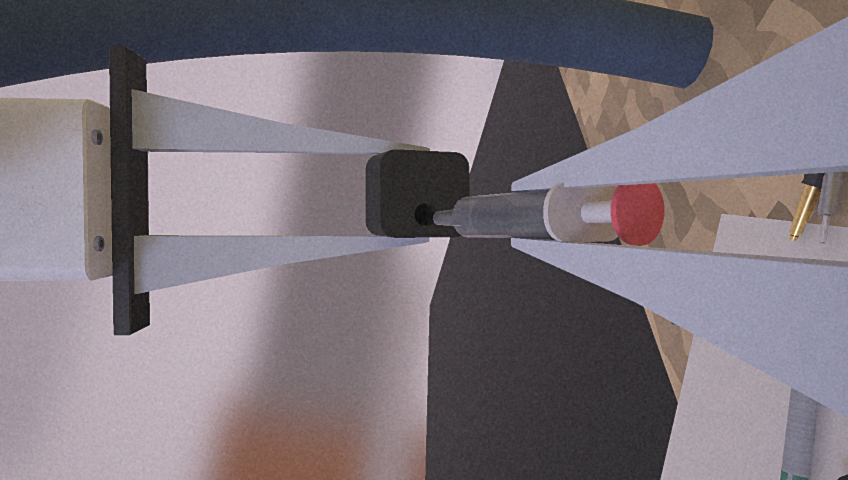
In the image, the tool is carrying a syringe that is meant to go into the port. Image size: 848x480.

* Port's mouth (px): (425, 214)
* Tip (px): (438, 218)
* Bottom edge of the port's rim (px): (425, 226)
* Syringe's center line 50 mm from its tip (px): (541, 214)
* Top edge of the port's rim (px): (426, 202)
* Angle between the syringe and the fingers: 10°
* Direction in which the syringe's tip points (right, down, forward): [-0.50, -0.01, 0.87]
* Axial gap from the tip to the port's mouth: 14.6 mm
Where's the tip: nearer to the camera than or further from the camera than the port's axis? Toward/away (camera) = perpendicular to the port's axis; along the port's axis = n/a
Nearer
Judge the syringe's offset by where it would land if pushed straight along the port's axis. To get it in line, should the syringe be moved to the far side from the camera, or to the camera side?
To the far side from the camera, 0.7 mm.
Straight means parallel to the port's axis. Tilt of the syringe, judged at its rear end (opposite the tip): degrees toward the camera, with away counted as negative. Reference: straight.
-10°
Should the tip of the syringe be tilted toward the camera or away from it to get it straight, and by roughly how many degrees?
Away from the camera, 10°
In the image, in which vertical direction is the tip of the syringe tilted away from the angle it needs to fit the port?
Down
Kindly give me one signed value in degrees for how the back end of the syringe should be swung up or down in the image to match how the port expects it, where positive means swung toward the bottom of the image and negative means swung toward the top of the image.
+2°
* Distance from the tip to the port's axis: 1.4 mm
